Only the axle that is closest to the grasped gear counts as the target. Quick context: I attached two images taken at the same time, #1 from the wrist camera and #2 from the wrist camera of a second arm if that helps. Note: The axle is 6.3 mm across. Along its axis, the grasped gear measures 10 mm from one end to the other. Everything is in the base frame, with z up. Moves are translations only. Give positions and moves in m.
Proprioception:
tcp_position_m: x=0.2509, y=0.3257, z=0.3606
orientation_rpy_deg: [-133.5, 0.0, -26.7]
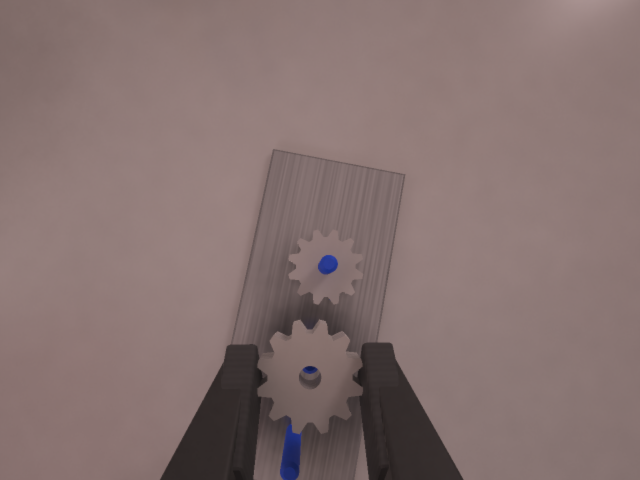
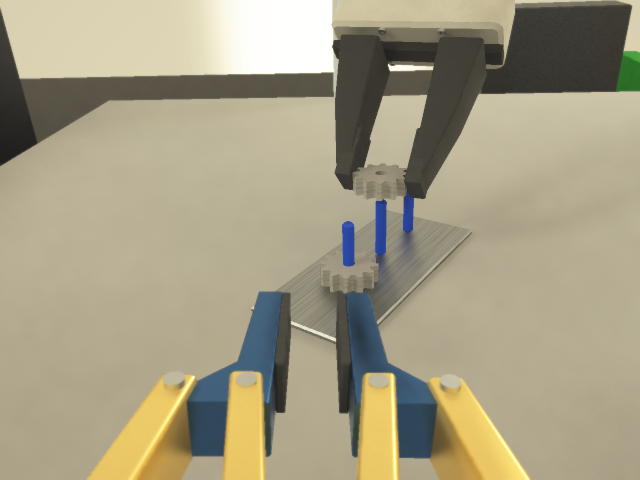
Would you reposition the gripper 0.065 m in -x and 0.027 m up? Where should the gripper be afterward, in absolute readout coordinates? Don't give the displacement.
x=0.1859, y=0.3257, z=0.3876
